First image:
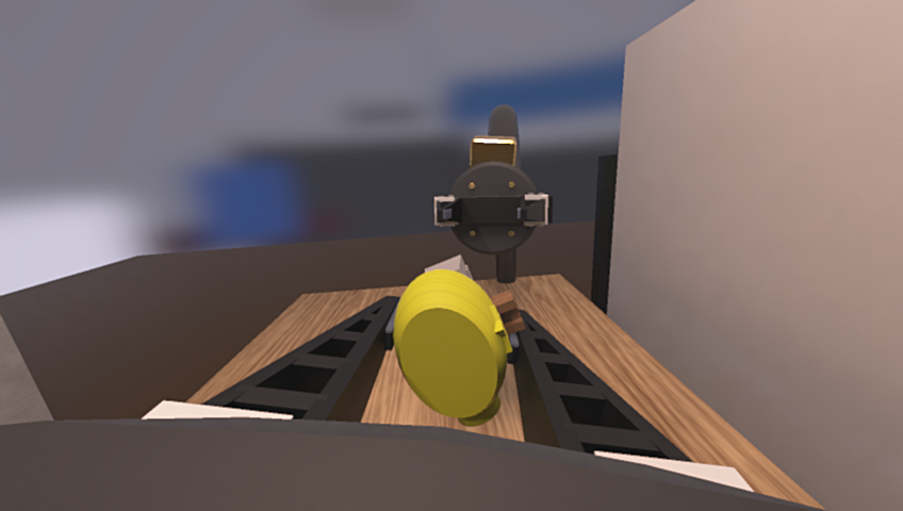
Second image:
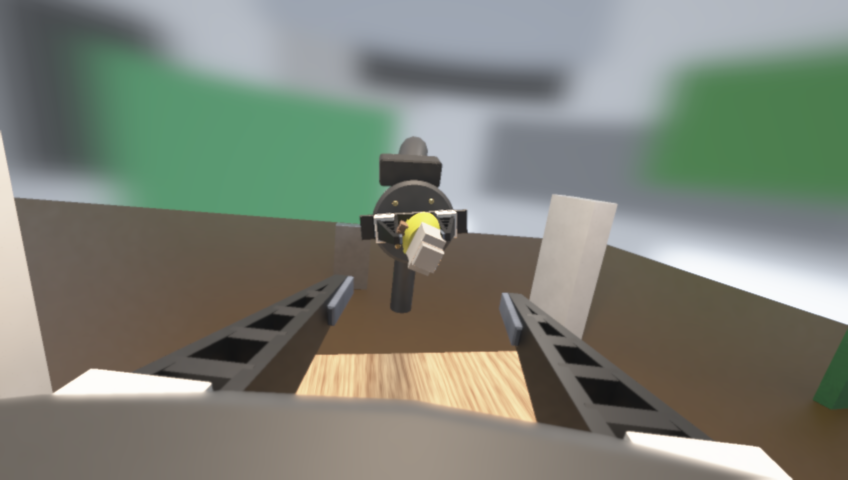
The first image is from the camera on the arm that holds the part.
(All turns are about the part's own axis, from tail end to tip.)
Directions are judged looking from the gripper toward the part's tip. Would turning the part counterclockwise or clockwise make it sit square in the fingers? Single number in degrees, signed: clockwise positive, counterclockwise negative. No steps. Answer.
28.1
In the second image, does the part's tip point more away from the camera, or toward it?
toward
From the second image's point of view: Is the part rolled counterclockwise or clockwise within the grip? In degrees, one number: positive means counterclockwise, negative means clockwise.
-28.1
